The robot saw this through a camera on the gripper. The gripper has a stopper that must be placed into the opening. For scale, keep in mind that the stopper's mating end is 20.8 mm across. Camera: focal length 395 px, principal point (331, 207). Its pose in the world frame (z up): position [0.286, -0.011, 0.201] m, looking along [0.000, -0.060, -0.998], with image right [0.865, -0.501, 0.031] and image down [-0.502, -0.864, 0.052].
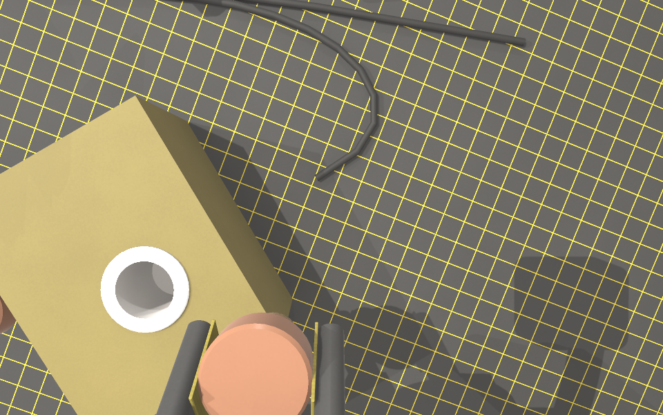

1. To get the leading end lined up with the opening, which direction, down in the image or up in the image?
up
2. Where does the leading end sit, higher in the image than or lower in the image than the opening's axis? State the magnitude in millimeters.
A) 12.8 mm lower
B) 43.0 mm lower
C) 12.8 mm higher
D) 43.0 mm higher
A
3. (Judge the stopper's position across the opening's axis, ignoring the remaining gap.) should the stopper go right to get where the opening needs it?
no
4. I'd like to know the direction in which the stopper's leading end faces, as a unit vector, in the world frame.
[0.00, -0.05, -1.00]
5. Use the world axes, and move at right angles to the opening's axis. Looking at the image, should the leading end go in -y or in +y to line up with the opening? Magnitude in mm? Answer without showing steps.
+y, 35.4 mm
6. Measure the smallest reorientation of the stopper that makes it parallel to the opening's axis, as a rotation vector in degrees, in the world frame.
[3, 0, 0]
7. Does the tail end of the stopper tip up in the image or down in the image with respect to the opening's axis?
up
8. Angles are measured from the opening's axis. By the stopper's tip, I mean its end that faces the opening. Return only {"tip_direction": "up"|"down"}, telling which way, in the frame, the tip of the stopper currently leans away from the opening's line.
{"tip_direction": "down"}
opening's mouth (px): (144, 290)
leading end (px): (273, 338)
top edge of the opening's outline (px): (143, 261)
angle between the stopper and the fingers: 37°
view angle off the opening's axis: 27°
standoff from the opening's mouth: 14.5 mm
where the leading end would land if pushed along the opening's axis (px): (277, 323)
